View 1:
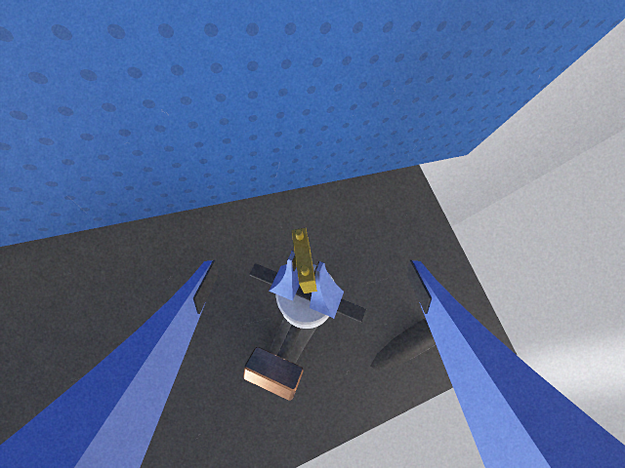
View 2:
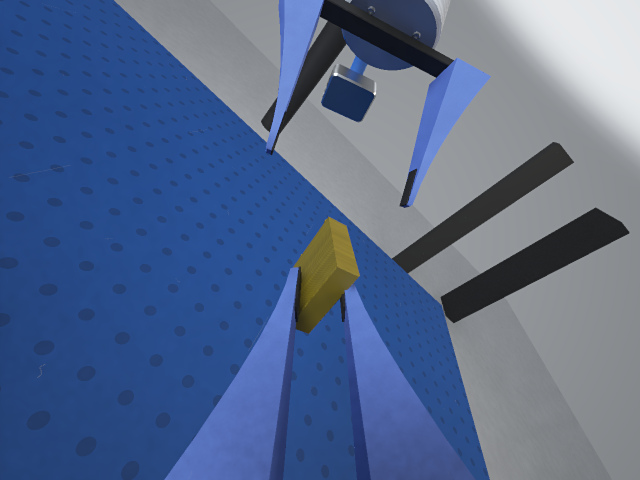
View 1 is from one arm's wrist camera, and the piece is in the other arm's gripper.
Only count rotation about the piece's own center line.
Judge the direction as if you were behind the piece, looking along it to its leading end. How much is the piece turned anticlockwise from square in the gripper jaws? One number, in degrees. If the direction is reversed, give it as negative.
-32
